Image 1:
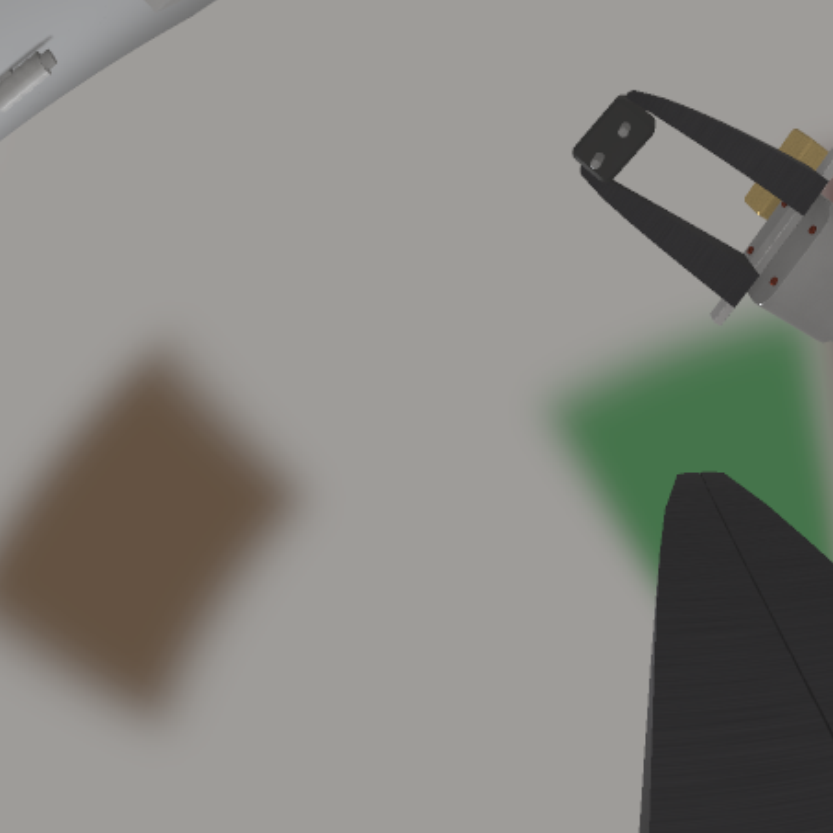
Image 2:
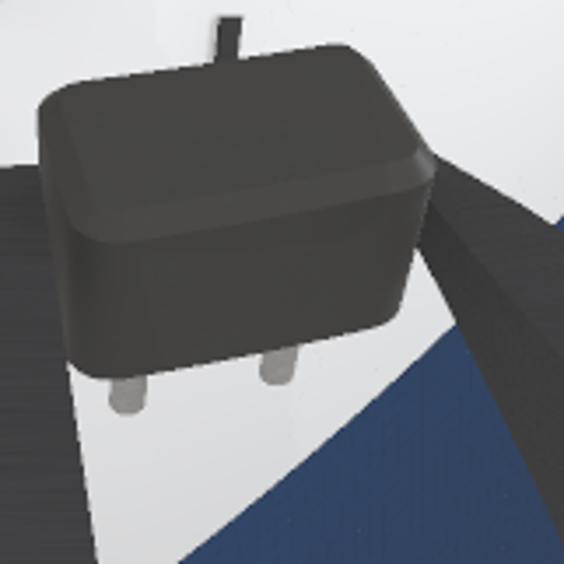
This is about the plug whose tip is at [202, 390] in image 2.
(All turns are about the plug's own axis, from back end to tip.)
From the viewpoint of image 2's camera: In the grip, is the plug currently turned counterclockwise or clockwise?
Counterclockwise
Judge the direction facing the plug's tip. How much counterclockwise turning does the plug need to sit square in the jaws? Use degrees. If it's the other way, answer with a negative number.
8
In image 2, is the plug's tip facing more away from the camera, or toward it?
Away
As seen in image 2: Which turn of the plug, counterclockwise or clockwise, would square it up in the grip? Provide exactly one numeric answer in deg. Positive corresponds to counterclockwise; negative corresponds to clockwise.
-8
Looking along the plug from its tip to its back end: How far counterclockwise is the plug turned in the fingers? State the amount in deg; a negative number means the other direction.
-8
